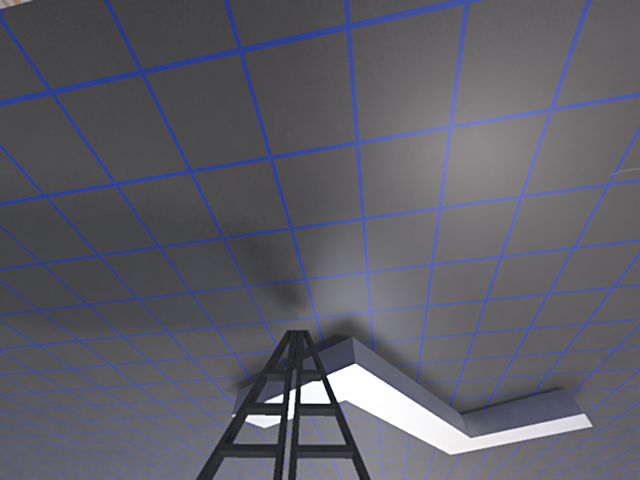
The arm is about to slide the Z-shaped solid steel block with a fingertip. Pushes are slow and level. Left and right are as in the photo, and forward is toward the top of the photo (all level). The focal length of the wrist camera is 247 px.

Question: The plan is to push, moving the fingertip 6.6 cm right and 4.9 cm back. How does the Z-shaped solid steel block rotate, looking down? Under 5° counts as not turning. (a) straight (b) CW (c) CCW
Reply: b

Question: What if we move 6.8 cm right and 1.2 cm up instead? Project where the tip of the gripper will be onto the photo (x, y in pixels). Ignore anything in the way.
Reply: (465, 360)
